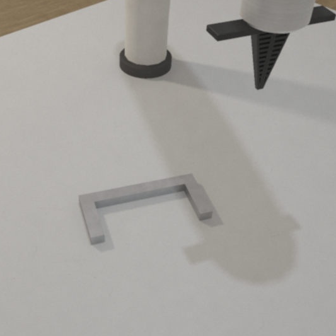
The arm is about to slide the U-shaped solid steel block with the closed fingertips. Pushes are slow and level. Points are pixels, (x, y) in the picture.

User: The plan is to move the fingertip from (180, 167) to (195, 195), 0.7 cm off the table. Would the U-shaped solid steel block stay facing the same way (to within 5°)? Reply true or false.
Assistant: false
